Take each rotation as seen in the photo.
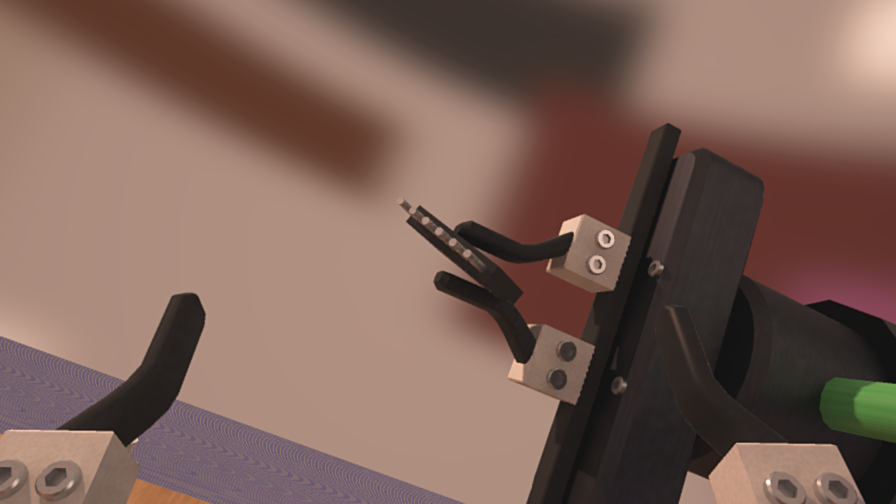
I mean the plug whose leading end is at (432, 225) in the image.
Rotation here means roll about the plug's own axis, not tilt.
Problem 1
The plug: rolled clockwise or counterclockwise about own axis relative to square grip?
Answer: Clockwise

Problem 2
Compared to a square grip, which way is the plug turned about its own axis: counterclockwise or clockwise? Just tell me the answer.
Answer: Clockwise
